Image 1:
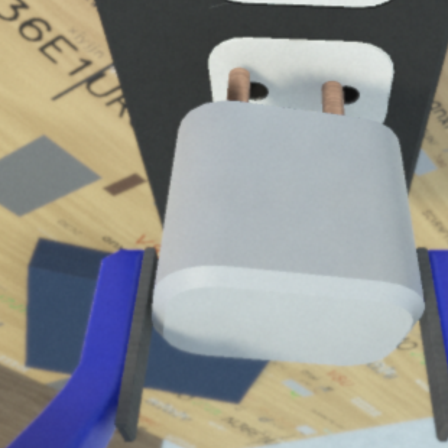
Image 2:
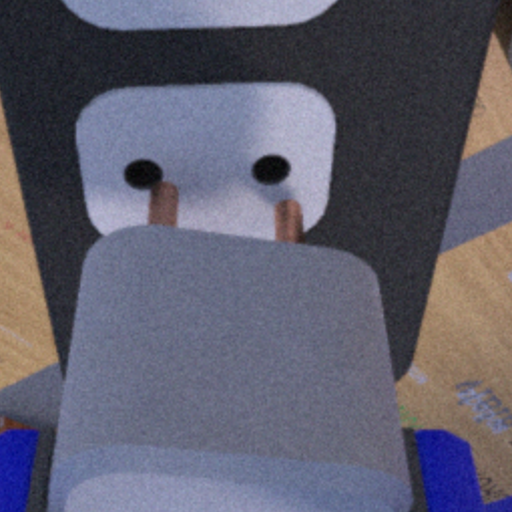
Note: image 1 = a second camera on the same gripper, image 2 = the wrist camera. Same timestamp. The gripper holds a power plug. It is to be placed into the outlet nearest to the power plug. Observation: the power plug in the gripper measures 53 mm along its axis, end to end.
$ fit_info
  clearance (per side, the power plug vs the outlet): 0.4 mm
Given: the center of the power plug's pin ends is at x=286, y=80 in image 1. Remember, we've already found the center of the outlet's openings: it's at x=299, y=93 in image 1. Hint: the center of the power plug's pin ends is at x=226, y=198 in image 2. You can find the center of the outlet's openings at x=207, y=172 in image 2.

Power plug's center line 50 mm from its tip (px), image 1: x=286, y=312
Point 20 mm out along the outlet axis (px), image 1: x=295, y=171
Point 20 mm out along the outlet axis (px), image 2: x=214, y=268
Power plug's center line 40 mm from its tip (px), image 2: x=226, y=429
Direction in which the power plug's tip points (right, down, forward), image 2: [0.00, -0.73, 0.68]
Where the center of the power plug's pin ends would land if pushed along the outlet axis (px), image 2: x=226, y=195
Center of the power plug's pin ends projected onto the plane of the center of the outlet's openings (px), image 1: x=286, y=77

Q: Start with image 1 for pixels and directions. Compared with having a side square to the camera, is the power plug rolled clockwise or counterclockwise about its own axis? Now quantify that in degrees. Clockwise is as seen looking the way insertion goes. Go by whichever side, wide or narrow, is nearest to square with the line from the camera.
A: Clockwise, 11 degrees

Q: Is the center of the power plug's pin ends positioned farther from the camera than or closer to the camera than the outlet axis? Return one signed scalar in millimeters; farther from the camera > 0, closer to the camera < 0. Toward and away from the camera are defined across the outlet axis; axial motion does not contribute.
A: -4.5

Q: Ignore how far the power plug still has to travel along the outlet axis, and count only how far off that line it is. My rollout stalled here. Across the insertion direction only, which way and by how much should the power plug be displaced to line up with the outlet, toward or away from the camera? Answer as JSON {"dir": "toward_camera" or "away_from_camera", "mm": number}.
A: {"dir": "away_from_camera", "mm": 4.5}

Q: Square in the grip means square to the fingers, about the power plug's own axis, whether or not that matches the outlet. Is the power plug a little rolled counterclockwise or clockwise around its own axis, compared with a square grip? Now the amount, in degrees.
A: Clockwise, 11 degrees

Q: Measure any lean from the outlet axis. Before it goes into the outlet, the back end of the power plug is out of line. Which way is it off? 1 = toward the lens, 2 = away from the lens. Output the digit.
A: 1

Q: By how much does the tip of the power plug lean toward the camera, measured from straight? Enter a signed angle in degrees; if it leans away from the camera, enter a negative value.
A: -3°

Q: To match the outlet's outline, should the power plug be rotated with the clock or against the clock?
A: against

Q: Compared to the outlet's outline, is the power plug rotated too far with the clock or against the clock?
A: with

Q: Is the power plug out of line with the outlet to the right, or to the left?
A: left

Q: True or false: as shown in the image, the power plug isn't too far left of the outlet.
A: False

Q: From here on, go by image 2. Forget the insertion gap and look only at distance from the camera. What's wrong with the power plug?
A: Too far from the camera.

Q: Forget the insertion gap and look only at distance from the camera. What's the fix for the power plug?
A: Move it toward the camera.
